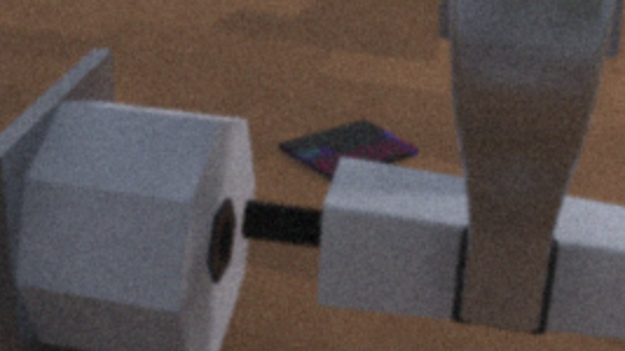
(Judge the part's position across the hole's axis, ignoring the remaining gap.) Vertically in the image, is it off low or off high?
High
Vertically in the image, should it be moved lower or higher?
Lower
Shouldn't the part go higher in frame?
No
